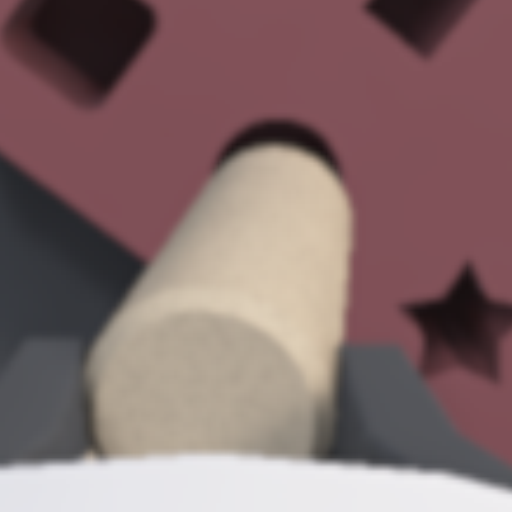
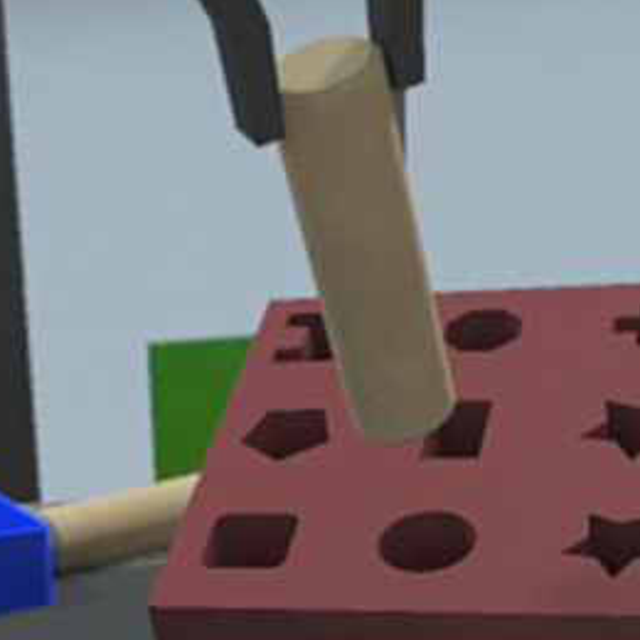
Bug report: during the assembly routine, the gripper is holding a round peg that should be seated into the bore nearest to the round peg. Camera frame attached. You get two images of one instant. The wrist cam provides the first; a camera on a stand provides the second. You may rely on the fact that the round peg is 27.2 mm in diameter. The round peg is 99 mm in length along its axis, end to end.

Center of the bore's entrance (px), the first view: (277, 184)
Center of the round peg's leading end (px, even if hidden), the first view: (274, 222)
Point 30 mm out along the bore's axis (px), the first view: (284, 213)
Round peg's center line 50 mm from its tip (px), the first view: (248, 295)
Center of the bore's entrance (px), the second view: (426, 541)
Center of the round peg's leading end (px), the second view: (404, 415)
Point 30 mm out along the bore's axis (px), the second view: (418, 452)
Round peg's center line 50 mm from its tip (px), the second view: (364, 252)
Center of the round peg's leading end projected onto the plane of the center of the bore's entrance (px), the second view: (417, 543)
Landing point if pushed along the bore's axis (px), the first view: (265, 179)

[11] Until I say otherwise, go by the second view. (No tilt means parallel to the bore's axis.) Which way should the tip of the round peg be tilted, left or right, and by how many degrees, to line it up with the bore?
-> Left, 6 degrees

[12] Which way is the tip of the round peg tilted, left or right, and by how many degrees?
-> Right, 6 degrees

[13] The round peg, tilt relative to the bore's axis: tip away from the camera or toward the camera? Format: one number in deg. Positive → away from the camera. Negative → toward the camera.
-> 3

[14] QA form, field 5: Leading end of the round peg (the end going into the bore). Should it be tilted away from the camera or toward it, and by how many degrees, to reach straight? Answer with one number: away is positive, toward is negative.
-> -3°
